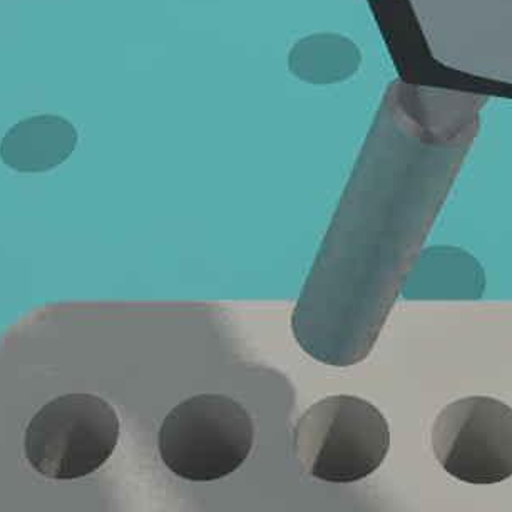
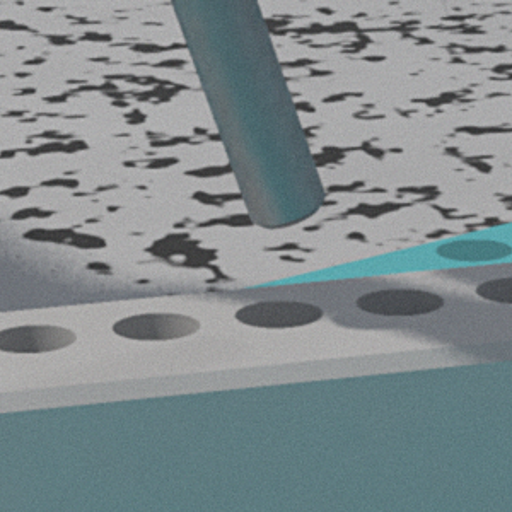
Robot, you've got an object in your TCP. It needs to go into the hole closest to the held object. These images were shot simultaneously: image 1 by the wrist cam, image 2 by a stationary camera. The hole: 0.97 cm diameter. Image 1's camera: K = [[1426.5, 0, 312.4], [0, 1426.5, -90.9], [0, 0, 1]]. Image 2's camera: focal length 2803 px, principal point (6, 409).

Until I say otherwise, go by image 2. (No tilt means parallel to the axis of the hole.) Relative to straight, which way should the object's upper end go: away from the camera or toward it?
Its upper end should go away from the camera.

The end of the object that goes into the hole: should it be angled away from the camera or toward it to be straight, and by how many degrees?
Toward the camera, 6°

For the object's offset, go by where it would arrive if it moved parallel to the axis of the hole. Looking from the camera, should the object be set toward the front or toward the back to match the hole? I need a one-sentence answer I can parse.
It should be set toward the back.

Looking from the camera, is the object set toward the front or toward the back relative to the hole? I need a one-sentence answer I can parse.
It is set toward the front.

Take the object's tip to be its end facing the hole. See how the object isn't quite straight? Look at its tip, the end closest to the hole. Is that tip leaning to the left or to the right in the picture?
Right

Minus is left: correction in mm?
-1 mm
